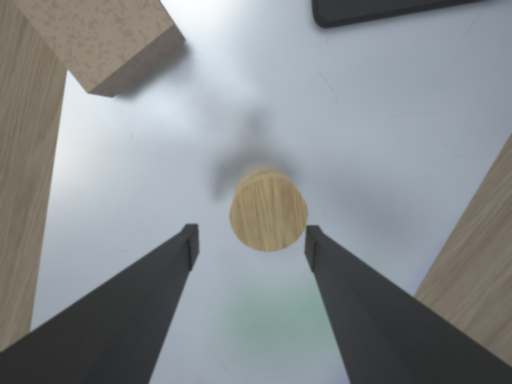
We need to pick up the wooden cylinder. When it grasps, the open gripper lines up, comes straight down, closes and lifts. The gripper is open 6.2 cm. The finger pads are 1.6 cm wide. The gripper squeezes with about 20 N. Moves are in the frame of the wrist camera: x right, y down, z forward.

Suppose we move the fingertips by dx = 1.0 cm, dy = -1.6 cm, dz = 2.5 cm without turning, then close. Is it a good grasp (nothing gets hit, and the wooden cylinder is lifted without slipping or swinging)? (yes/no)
yes

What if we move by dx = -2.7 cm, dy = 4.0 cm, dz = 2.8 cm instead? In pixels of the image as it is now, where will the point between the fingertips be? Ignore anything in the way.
[214, 288]

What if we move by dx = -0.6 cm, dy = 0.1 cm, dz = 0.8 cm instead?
[242, 238]
